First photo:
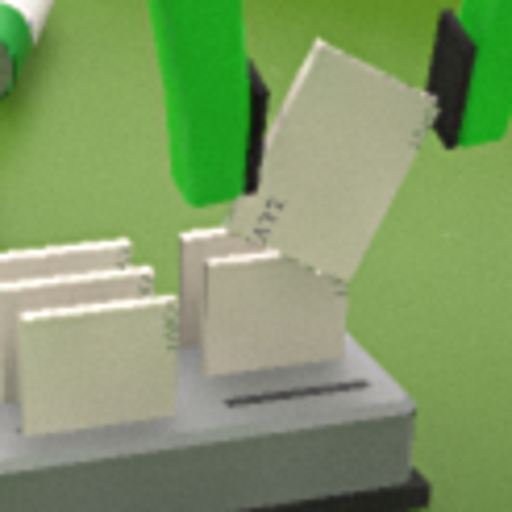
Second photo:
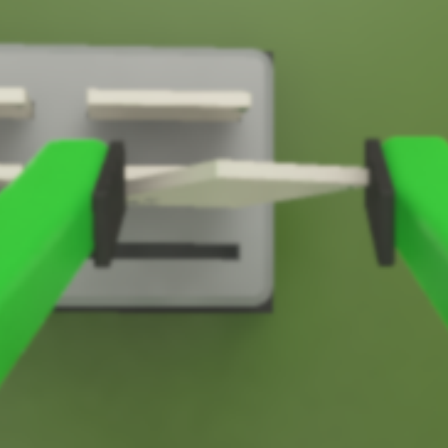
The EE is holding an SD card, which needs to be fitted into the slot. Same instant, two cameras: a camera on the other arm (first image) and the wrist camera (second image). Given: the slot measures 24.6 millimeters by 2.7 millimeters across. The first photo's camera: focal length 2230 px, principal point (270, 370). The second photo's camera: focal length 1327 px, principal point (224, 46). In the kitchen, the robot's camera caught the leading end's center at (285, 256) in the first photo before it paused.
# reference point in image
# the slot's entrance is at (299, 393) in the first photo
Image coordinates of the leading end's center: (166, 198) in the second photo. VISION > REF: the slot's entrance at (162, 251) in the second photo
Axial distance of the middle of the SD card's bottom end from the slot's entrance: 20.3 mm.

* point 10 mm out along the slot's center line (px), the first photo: (302, 335)
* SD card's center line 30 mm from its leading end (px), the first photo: (374, 83)
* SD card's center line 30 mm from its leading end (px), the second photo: (289, 174)
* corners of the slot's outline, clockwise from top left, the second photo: (84, 242), (240, 243), (240, 260), (84, 259)
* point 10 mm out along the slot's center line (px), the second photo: (165, 251)
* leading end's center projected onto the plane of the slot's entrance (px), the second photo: (161, 203)
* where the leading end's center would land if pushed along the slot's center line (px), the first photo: (279, 373)

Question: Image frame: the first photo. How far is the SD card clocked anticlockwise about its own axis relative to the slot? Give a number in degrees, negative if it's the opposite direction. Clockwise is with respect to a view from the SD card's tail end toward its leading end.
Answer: +1

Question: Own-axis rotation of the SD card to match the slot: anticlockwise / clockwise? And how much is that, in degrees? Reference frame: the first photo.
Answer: clockwise, 1°

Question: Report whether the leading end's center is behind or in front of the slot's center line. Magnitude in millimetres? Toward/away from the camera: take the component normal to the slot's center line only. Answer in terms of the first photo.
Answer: behind, 7 mm

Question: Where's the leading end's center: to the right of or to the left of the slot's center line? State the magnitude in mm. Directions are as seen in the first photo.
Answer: left, 3 mm

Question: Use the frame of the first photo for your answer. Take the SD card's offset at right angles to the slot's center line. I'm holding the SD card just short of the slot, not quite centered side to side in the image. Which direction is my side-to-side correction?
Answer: Rightward.

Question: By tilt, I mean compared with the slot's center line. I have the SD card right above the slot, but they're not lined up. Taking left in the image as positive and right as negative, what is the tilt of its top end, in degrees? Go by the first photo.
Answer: -24°

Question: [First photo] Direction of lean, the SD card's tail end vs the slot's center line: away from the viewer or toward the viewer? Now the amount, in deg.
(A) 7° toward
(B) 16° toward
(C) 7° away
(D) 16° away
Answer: D

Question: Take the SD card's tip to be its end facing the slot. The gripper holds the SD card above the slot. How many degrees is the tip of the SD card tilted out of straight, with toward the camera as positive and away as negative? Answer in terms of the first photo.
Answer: +16°
